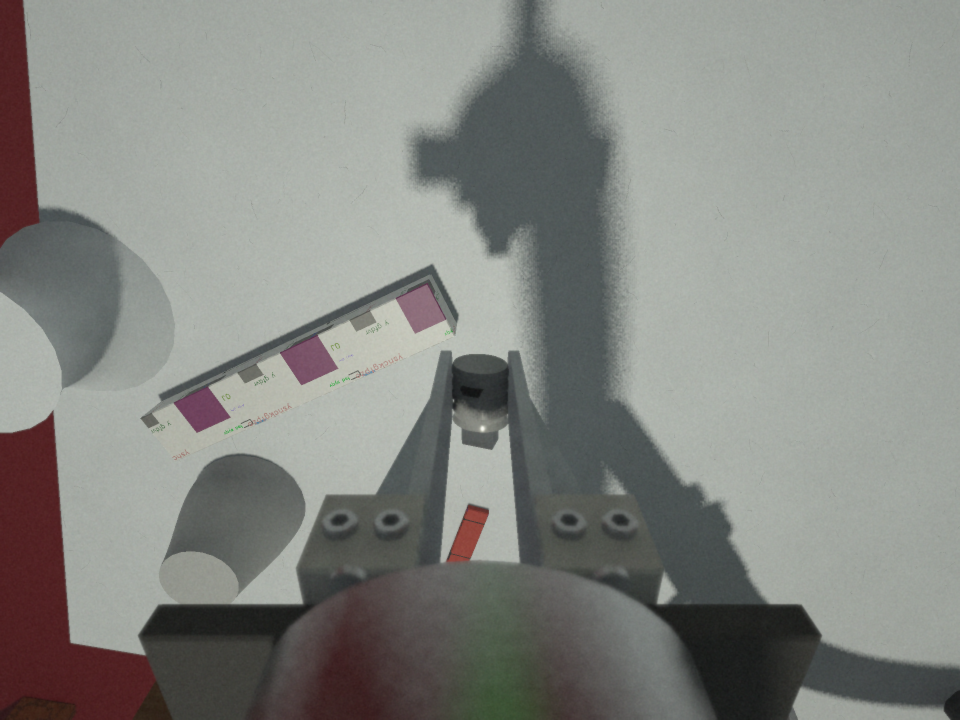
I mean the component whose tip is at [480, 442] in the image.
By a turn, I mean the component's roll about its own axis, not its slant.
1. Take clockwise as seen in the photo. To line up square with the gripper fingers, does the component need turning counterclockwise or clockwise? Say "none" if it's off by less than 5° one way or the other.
Counterclockwise
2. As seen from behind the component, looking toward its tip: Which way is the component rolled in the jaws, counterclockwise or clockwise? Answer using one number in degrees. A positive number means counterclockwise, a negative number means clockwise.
-19
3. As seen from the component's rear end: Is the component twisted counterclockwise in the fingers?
No
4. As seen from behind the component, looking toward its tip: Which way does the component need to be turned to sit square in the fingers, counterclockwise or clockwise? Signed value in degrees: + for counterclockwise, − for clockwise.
19
